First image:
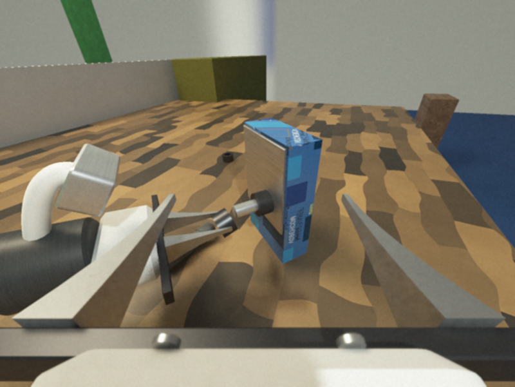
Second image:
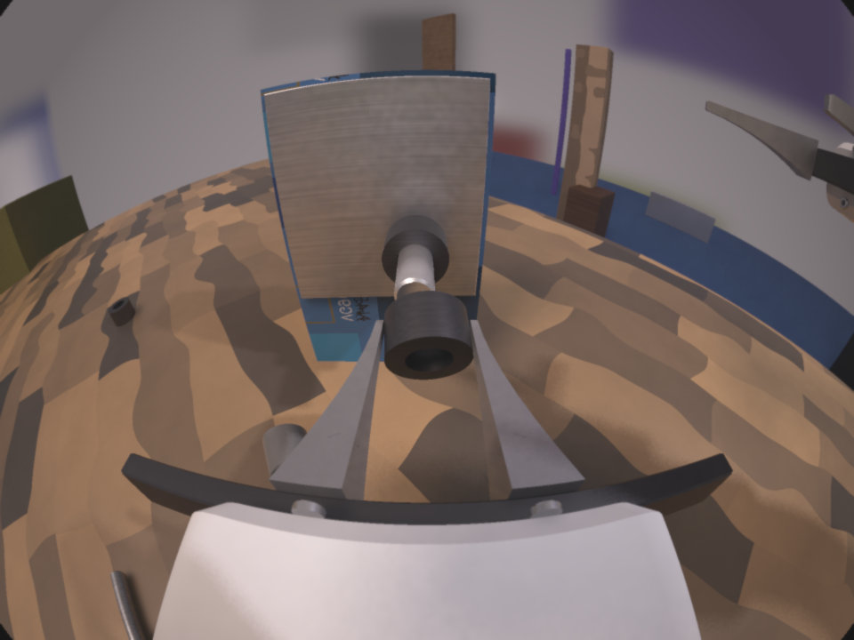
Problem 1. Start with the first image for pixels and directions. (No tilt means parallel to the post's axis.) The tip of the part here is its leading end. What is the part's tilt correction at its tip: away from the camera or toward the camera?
The tip needs 8.0° away from the camera.

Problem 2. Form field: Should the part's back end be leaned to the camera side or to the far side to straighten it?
The back end should be leaned 8.0° to the camera side.

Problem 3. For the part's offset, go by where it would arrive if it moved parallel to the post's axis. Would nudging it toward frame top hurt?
No

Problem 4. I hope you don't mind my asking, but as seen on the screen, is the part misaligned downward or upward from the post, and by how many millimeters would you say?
Downward, 5.5 mm

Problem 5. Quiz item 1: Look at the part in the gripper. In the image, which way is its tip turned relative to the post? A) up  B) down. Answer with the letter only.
A

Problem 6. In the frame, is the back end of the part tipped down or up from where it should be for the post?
down

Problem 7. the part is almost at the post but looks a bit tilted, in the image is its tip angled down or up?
its tip is angled up.
